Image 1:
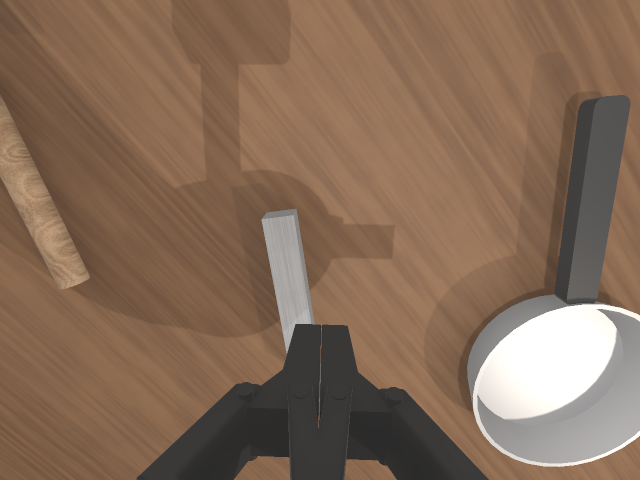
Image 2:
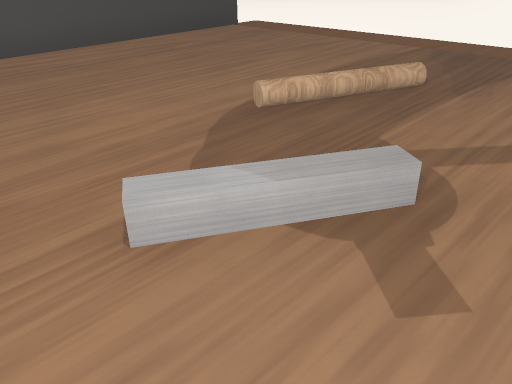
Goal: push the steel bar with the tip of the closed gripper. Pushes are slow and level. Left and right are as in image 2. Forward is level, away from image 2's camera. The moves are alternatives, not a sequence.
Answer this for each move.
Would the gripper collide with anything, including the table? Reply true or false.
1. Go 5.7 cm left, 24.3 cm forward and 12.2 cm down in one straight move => false
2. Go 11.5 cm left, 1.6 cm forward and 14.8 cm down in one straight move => true
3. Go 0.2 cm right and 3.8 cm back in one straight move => false
